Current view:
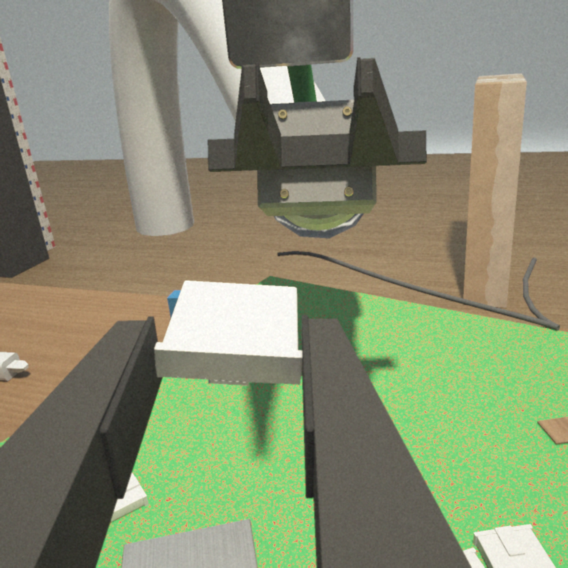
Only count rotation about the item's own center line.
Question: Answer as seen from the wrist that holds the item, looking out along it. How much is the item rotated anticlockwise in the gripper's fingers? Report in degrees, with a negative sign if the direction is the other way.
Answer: -5
